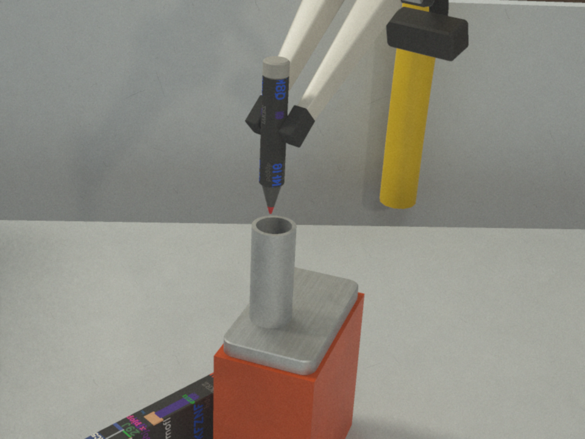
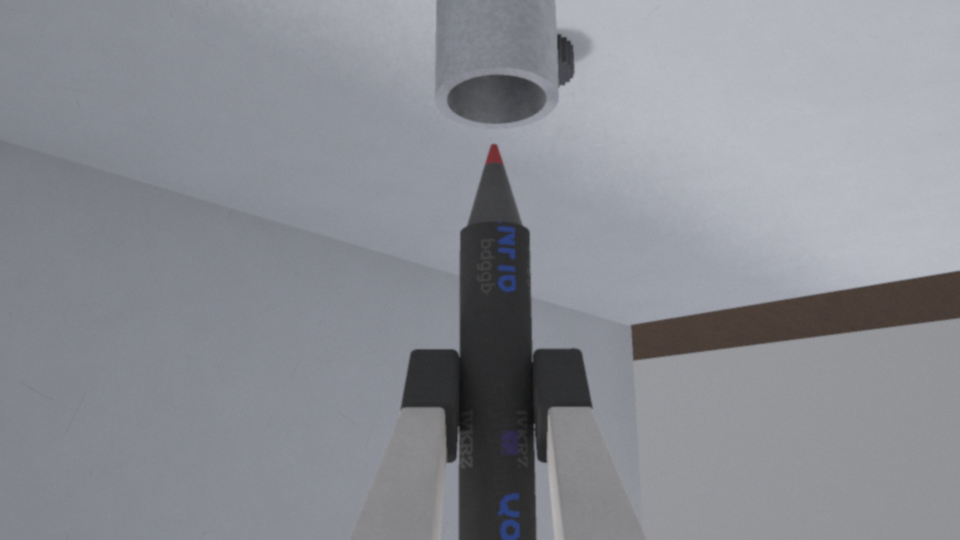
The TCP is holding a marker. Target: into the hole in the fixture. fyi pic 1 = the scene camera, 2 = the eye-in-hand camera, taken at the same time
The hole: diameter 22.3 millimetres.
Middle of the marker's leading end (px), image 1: [270, 213]
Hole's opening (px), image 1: [274, 225]
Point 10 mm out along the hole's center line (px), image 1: [274, 211]
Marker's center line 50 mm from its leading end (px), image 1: [273, 136]
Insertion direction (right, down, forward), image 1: [-0.04, 0.89, 0.46]
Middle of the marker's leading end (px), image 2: [494, 145]
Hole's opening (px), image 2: [496, 100]
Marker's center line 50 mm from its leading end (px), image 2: [496, 366]
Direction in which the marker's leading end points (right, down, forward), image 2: [0.00, -0.96, 0.28]
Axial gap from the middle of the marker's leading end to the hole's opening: 9 mm
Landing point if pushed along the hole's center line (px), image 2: [493, 107]
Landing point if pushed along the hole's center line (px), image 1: [269, 227]
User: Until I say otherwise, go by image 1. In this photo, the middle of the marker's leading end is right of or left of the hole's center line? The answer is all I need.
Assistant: Left
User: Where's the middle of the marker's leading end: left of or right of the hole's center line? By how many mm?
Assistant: Left, 3 mm
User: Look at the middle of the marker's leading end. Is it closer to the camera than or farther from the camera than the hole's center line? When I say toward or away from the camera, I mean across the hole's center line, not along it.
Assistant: Closer
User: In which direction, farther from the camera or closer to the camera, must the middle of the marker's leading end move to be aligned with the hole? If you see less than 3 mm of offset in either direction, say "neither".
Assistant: neither
